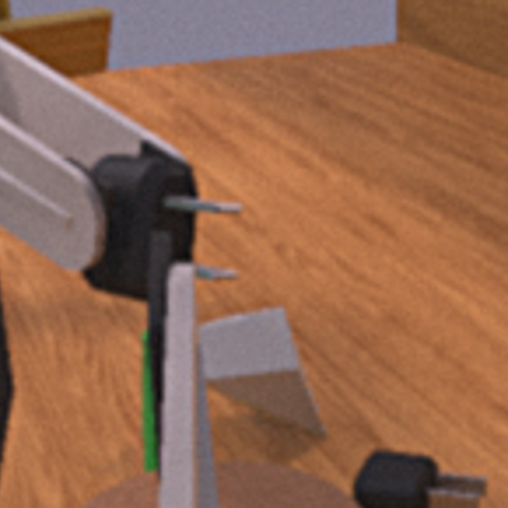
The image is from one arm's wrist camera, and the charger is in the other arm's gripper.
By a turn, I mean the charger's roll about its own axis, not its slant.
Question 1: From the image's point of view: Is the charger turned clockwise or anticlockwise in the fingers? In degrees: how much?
12.5° clockwise
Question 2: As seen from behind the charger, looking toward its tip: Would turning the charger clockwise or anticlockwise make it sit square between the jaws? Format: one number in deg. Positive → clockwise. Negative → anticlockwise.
12.5
